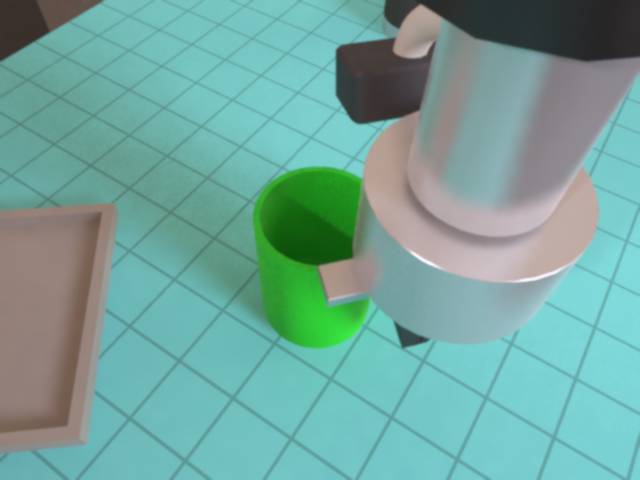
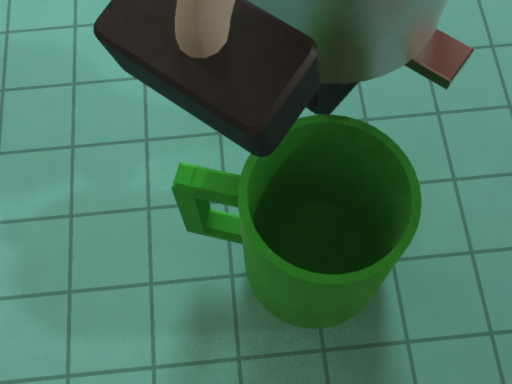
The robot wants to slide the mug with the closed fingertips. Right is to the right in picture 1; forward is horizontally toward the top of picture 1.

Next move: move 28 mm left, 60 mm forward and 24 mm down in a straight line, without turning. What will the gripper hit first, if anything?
The mug
